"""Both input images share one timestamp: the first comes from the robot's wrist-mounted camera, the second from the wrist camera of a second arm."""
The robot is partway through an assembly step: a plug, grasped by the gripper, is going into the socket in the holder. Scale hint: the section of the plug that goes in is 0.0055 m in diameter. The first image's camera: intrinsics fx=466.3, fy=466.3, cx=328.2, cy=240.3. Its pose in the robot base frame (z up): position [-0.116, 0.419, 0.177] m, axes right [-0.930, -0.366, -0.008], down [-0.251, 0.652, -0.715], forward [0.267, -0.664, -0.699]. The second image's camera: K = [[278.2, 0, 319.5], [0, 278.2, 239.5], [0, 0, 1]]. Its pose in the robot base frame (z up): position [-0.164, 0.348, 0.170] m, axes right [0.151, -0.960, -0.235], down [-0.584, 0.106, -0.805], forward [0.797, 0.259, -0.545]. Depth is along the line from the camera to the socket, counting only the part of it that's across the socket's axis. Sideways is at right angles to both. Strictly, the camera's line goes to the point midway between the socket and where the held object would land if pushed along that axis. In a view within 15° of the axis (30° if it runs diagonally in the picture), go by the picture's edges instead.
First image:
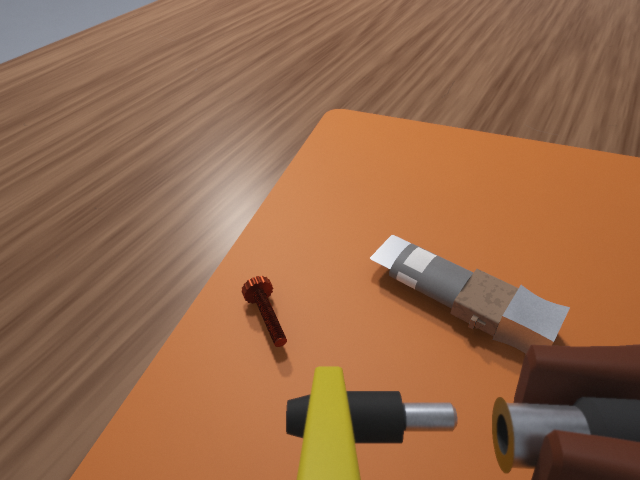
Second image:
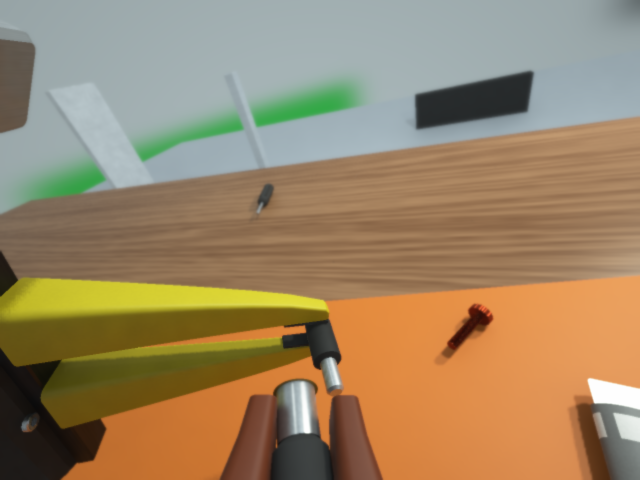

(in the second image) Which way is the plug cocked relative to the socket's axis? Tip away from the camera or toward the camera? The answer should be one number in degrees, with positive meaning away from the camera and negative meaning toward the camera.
0
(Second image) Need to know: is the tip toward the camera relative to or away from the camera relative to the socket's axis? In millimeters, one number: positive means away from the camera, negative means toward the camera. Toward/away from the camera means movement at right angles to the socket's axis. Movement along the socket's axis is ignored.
12
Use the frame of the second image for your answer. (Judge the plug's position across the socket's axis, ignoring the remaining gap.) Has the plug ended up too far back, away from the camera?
Yes
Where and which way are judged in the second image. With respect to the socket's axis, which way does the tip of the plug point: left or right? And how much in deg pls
right, 4°
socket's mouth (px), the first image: [502, 434]
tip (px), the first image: [454, 416]
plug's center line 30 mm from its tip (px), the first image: [305, 416]
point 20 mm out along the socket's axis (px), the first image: [381, 427]
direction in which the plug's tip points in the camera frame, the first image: [1.00, 0.00, 0.00]
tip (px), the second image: [336, 392]
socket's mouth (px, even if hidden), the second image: [295, 392]
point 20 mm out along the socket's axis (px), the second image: [290, 331]
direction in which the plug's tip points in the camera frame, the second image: [0.21, 0.51, -0.83]
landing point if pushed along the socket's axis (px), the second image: [339, 407]
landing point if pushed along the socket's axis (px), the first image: [477, 418]
